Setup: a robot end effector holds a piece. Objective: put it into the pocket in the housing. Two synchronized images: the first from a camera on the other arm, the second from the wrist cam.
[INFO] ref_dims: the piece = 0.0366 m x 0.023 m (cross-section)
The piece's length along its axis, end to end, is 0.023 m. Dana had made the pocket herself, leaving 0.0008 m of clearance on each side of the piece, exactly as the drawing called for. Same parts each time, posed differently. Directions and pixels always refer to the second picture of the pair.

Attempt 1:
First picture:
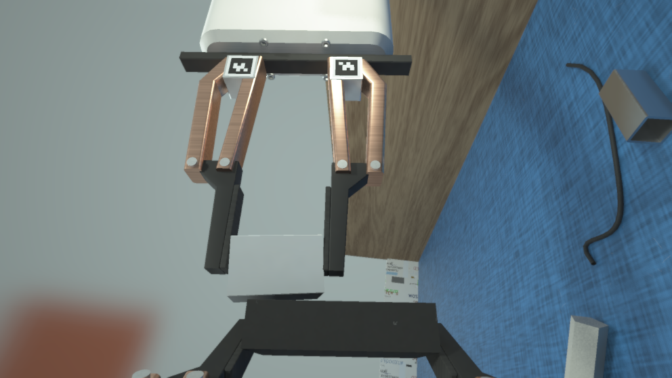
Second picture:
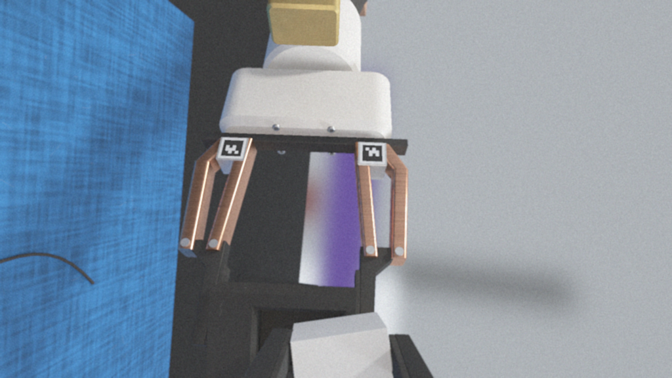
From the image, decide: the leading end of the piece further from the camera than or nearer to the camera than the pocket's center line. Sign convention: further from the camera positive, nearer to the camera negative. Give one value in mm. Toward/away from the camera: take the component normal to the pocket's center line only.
-3.2
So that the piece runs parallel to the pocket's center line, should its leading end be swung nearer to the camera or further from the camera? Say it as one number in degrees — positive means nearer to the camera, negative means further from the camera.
6
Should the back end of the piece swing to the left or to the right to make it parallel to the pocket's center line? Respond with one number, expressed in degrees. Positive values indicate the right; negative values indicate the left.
-4
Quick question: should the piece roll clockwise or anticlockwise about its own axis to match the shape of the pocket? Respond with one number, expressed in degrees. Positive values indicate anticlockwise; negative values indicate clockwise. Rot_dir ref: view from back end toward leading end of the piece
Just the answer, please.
-9
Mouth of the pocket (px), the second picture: (297, 340)
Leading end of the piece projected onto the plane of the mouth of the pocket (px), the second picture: (339, 340)

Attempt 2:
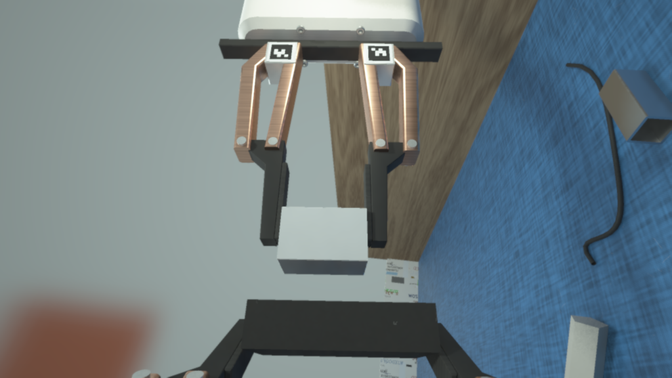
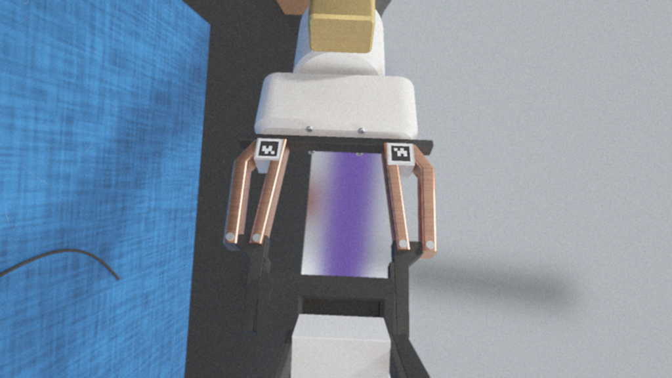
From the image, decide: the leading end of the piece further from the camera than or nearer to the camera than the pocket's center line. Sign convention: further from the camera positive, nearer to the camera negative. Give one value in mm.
0.0
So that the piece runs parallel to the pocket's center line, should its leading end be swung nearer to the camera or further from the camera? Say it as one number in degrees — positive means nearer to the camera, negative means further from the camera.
0
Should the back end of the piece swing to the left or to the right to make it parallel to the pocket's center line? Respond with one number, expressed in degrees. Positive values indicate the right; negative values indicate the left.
0
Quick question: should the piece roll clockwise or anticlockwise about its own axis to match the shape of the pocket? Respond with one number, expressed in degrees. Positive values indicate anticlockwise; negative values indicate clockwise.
0
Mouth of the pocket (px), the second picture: (340, 326)
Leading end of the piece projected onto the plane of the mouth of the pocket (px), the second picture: (340, 326)

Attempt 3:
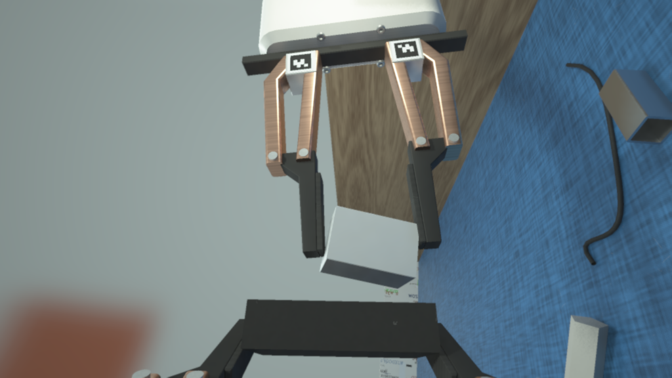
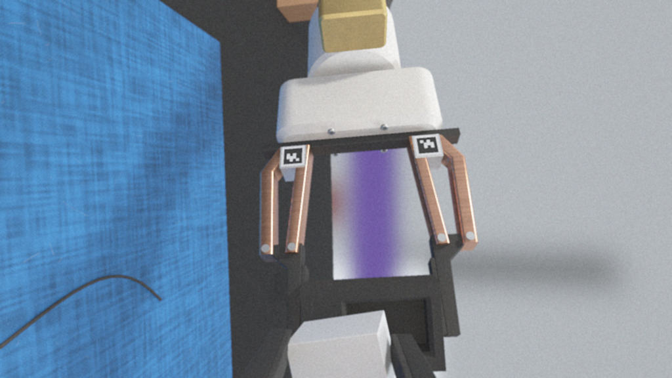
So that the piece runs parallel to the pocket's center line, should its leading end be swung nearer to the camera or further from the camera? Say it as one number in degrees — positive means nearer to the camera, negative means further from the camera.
0
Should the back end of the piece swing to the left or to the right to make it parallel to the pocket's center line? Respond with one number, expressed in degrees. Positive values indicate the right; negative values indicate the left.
9
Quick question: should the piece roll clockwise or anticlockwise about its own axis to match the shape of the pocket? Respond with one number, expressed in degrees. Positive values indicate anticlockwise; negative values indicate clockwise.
-9
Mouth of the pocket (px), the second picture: (387, 328)
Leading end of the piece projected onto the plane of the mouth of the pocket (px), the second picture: (350, 328)

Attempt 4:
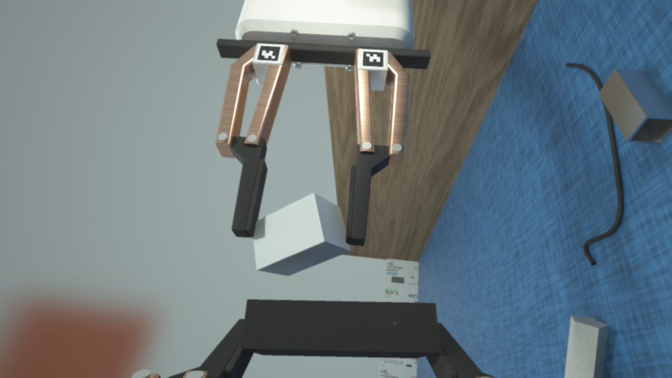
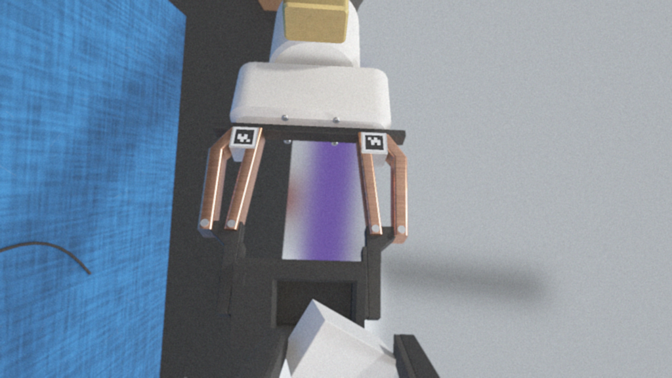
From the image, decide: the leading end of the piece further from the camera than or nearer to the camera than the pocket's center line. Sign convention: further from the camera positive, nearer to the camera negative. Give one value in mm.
7.2
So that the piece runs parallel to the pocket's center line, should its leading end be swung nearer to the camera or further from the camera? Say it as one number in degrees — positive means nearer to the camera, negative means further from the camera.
-1
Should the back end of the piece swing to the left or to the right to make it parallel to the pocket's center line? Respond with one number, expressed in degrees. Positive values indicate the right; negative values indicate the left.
-13
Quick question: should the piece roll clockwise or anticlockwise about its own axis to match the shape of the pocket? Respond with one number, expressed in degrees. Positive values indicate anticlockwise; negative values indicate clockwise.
31
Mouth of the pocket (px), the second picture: (314, 307)
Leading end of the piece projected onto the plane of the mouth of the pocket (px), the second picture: (331, 322)

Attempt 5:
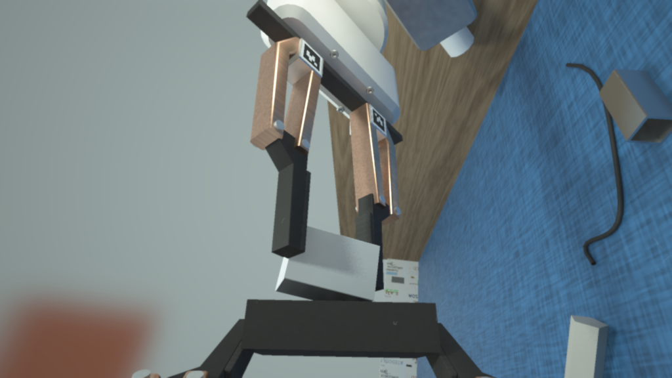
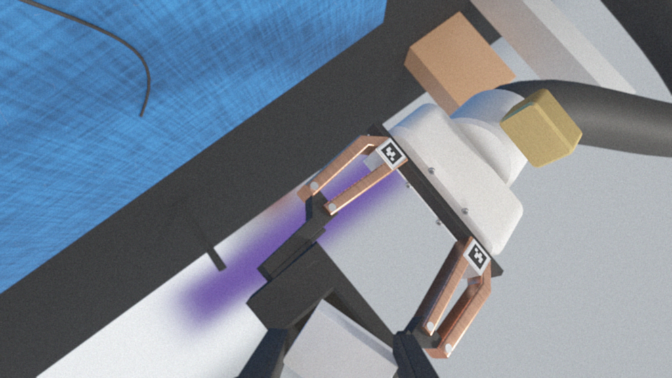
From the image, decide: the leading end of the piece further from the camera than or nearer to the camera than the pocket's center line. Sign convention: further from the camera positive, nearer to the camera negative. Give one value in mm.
-0.4
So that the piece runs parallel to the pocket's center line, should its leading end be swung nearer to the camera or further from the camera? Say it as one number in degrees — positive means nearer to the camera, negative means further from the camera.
6
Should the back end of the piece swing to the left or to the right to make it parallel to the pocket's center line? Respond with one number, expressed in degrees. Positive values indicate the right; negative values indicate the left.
7
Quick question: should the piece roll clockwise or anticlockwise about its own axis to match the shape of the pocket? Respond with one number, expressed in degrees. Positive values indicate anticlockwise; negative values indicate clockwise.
-16
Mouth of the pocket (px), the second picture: (339, 342)
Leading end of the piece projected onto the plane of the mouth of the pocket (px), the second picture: (340, 341)
